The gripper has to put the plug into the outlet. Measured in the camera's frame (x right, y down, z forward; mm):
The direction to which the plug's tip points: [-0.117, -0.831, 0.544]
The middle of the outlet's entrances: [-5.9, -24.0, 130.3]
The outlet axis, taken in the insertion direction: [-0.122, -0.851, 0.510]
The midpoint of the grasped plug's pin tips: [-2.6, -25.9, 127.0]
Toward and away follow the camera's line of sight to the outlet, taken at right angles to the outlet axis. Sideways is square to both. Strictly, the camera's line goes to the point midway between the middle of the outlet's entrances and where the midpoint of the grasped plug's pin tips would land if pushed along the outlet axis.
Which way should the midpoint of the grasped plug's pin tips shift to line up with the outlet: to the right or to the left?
left

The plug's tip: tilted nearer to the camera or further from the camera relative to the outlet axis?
further

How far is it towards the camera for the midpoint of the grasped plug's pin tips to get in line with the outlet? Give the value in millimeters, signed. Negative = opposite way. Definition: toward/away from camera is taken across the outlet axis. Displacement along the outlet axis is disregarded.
-3.6
